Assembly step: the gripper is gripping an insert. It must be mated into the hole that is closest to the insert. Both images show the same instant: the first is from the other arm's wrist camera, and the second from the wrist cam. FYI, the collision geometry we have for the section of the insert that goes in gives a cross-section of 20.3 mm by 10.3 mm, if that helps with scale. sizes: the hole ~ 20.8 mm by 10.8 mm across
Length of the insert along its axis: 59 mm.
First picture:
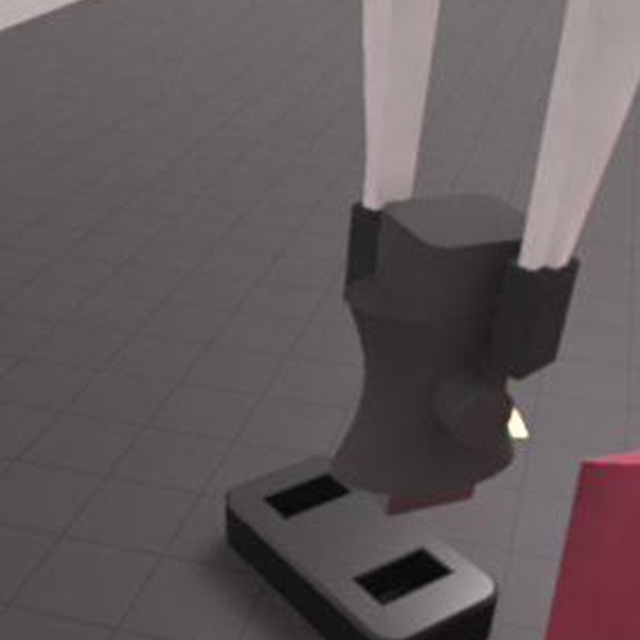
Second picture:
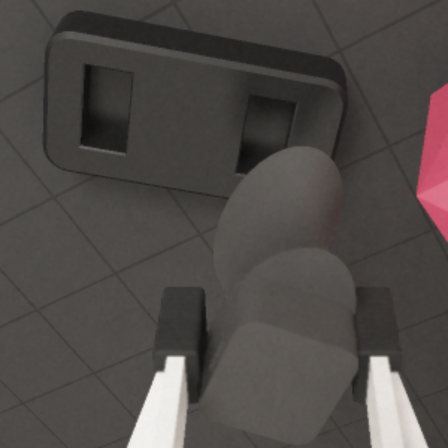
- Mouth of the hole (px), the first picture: (403, 575)
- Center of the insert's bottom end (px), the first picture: (418, 494)
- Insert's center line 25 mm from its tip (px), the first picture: (435, 390)
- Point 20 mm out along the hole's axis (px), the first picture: (411, 505)
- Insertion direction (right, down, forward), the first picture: [-0.01, 0.78, 0.63]
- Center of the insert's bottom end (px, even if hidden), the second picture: (276, 207)
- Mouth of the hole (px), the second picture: (265, 140)
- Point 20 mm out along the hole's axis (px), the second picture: (262, 182)
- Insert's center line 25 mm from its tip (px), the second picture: (277, 272)
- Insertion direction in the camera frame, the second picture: [0.03, -0.63, 0.77]
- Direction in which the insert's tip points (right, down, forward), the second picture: [0.00, -0.62, 0.79]
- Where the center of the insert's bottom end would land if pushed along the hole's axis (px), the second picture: (279, 150)
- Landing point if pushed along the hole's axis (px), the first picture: (406, 587)
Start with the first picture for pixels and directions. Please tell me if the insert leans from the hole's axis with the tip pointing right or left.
Left
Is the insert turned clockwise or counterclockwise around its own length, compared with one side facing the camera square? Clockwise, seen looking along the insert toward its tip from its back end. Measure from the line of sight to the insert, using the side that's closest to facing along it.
Counterclockwise
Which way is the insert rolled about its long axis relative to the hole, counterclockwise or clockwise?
Clockwise
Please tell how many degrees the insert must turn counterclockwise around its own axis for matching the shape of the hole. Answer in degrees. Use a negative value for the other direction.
12.3
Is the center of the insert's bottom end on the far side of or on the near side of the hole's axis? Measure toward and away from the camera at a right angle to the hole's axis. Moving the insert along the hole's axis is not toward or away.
Near side
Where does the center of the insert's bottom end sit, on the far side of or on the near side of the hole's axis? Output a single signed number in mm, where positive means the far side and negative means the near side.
-4.1
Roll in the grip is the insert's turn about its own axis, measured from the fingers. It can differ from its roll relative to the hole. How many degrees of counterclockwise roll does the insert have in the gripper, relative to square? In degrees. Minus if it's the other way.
-22.8
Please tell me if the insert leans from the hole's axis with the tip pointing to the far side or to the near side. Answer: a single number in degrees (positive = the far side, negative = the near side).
0.0
